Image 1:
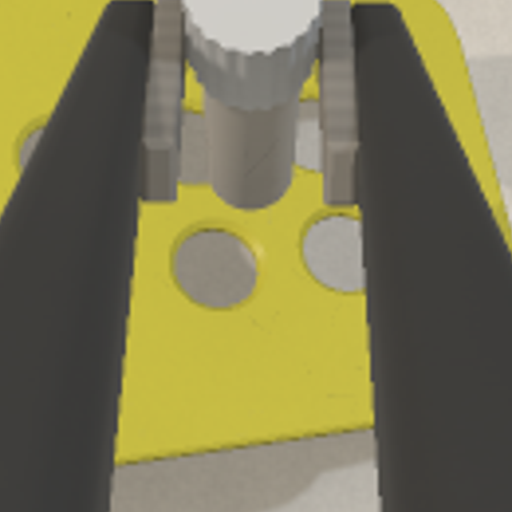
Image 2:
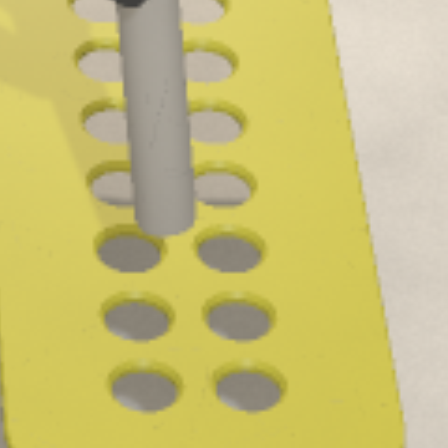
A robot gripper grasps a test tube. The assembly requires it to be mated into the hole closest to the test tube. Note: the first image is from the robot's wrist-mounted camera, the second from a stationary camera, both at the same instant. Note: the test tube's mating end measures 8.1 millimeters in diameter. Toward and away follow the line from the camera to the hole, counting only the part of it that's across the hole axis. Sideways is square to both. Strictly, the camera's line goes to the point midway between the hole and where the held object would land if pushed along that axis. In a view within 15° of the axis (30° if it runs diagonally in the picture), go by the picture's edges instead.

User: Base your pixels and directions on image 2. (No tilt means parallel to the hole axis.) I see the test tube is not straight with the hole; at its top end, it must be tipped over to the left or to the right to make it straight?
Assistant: It must be tipped to the right.
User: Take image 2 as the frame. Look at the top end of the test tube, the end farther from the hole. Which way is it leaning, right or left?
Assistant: Left
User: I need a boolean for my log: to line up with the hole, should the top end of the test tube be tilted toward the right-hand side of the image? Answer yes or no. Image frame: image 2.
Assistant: yes
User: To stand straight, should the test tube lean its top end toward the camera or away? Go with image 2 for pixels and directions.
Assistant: toward
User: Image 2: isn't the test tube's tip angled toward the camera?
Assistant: yes
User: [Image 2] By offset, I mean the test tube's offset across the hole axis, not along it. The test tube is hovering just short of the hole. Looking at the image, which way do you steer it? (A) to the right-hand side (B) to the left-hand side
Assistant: B
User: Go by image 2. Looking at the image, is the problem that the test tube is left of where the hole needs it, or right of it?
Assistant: It's right of it.
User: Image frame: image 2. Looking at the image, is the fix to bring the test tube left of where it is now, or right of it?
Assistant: The fix is to bring it left.
